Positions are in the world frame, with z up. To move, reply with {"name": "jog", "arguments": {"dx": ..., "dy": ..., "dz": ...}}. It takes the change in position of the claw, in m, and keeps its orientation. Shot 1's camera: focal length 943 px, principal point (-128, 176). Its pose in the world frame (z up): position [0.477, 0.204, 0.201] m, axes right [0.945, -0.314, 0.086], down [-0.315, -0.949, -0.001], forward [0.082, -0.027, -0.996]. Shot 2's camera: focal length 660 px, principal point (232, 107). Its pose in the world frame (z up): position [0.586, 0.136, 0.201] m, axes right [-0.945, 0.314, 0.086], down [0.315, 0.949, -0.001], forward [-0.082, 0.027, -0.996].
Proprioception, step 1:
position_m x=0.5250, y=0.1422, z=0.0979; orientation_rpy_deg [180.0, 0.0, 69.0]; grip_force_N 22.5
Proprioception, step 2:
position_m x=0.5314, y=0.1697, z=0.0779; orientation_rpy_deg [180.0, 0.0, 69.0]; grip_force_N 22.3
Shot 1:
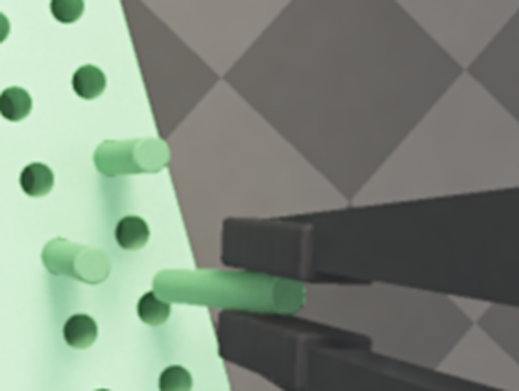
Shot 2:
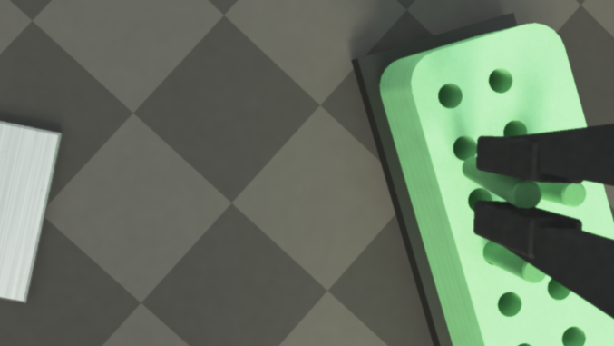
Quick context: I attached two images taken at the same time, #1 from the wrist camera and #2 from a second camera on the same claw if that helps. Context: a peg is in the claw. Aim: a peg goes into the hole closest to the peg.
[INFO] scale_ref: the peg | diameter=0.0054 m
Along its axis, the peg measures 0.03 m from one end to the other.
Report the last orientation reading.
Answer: [180.0, 0.0, 69.0]
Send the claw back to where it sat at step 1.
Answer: {"name": "jog", "arguments": {"dx": -0.0064, "dy": -0.0275, "dz": 0.0200}}
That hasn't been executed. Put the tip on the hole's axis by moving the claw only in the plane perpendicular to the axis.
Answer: {"name": "jog", "arguments": {"dx": -0.0014, "dy": -0.0039, "dz": 0.0000}}
